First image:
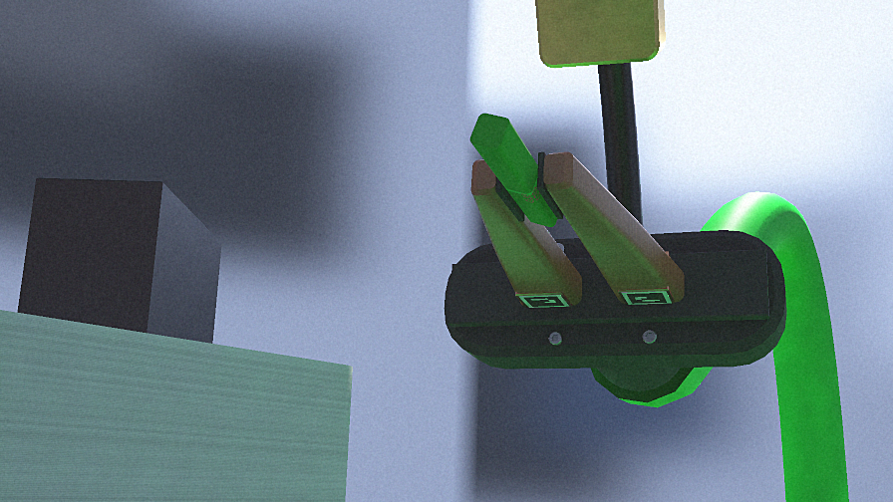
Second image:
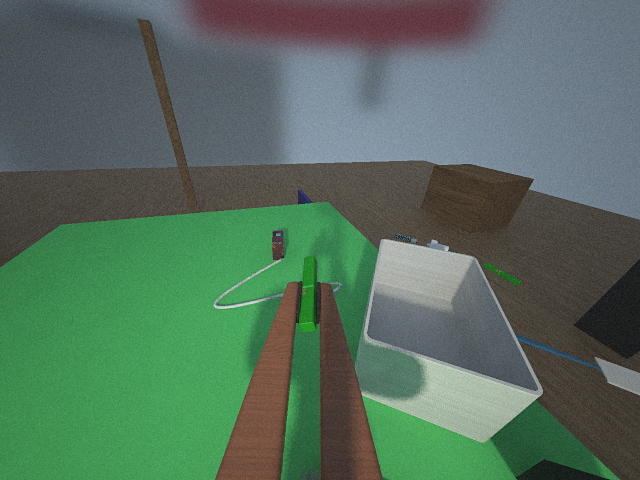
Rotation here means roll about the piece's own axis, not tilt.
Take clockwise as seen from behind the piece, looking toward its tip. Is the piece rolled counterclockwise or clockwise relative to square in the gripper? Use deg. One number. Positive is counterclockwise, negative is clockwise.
18.7
